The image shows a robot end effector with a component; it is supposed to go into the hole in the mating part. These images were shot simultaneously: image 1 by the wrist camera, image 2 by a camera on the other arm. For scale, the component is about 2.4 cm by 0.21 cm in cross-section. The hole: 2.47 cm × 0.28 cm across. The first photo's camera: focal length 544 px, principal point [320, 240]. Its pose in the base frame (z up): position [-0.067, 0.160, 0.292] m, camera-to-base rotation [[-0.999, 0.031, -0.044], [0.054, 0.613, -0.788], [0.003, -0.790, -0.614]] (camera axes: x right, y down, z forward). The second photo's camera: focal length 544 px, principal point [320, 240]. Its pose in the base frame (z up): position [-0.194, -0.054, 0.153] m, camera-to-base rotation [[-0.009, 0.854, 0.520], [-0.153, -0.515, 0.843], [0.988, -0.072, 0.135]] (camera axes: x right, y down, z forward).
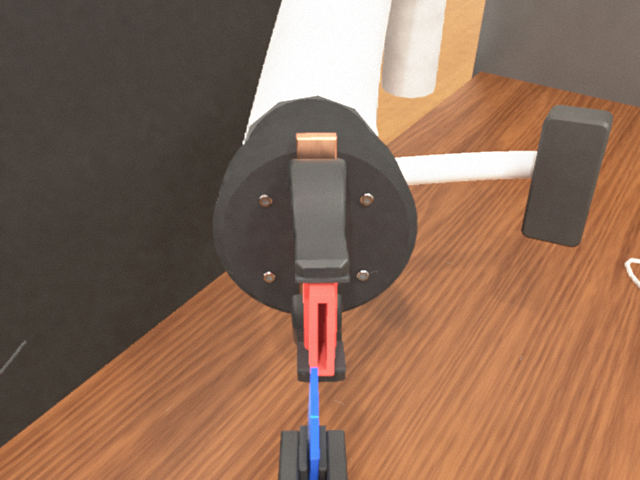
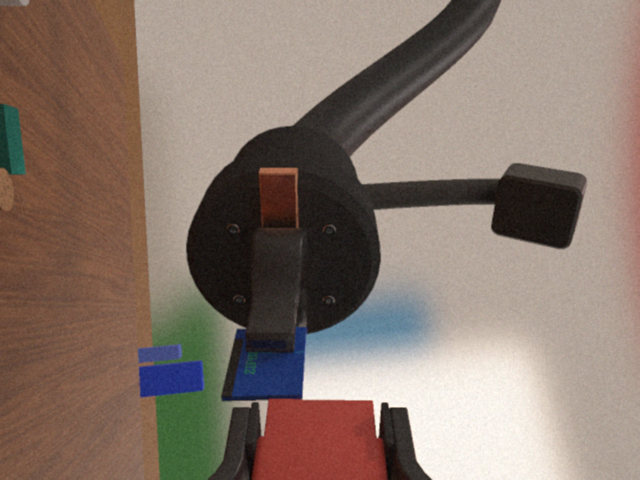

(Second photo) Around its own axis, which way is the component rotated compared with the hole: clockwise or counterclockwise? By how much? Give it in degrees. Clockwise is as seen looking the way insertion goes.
clockwise, 3°

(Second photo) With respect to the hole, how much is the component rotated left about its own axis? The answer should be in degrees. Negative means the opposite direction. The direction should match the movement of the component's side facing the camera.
3

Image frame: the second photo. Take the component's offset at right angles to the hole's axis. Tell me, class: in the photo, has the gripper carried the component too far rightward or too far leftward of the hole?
It has carried it too far leftward.

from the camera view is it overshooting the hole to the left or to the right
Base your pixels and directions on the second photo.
to the left

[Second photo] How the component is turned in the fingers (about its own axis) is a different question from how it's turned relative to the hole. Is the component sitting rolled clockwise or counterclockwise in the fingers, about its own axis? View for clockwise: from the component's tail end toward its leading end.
clockwise

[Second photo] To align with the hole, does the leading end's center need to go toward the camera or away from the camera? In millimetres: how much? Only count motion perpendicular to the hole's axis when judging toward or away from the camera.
toward, 5 mm

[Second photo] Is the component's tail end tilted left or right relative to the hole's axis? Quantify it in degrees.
0°

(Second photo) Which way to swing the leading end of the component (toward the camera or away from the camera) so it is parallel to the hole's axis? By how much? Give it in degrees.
away, 1°

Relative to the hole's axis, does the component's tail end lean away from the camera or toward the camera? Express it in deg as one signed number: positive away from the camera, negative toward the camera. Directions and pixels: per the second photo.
1
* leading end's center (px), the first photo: [312, 398]
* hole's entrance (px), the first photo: [322, 337]
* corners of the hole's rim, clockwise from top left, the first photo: [317, 303], [327, 303], [326, 369], [317, 369]
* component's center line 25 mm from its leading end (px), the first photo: [312, 468]
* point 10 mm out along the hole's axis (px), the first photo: [323, 360]
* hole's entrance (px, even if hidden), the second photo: [320, 408]
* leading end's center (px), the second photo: [261, 398]
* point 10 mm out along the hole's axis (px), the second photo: [321, 382]
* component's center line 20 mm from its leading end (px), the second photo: [268, 353]
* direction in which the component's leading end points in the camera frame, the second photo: [-0.01, 0.49, -0.87]
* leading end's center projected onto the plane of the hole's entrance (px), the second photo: [259, 415]
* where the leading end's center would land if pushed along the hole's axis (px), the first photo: [311, 382]

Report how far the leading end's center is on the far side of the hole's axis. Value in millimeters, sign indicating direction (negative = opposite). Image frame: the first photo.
17

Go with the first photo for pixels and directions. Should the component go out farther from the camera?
No
